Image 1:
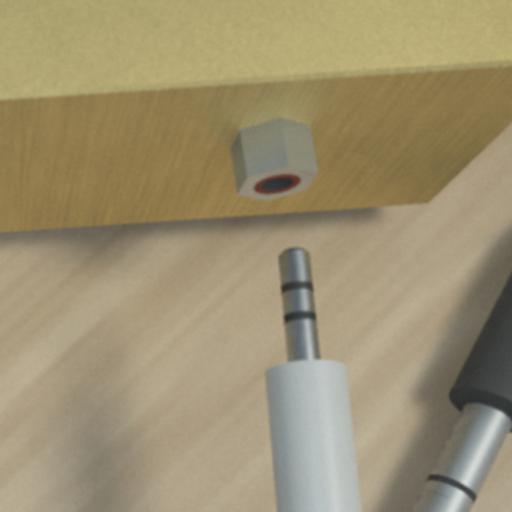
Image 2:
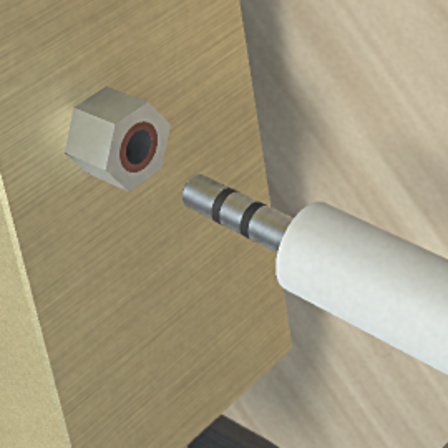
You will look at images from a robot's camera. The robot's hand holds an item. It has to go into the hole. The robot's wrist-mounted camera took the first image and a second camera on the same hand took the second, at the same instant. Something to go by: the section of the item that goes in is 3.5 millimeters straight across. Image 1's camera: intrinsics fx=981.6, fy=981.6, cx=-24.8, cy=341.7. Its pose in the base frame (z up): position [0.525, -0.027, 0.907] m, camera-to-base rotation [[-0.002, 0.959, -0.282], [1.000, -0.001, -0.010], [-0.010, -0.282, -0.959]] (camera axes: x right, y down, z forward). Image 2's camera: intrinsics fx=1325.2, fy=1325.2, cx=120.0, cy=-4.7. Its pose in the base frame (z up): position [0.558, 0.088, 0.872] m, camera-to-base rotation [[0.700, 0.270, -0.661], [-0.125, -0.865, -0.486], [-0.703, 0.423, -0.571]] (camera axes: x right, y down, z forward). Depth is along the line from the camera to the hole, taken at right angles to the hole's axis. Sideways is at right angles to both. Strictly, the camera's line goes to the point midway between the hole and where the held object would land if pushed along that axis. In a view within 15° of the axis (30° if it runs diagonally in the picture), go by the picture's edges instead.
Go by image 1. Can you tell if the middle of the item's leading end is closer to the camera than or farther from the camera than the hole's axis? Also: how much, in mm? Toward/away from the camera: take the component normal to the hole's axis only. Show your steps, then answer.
Image 1: leading end at (293, 251), hole at (277, 184)
Image 2: leading end at (191, 189), hole at (138, 147)
Let g be the gap along the axis, d the offset away from image 1's camera, and s the offset to the right in image 1
s ≈ 0.5 mm
In image 1 it looks 7.8 mm out along the axis: 0.92 g + 0.39 d = 7.8
In image 2 it looks 1.8 mm across the axis (down is positive): -0.91 d - 0.42 s = 1.8
Solving: g = 9.4 mm, d = -2.2 mm
=> closer, 2.2 mm

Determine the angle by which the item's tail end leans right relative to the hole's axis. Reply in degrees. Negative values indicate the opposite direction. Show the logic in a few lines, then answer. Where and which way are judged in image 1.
Leading end at (293, 251)
20 mm back along its center line: (310, 423)
If it were straight, that would be at (322, 423)
The difference has a component of 12.6 px left
At about 9.73 px/mm, that's 12.6 / 9.73 = 1.3 mm
Its tail end leans asin(1.3 / 20) = 4° that way, so its leading end points right
=> -4
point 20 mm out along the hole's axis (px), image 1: (304, 345)
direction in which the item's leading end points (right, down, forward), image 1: [0.00, -0.96, 0.28]
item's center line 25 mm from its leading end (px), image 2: (410, 297)
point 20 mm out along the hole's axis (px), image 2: (290, 209)
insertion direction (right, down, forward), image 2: [-0.69, -0.21, 0.69]
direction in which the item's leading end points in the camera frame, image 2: [-0.70, -0.27, 0.66]
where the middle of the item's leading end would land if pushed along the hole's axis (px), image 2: (123, 160)
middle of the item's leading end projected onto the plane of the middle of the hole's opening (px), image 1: (280, 175)

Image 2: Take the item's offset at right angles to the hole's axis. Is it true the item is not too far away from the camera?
Yes

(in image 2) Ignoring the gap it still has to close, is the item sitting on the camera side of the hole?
Yes
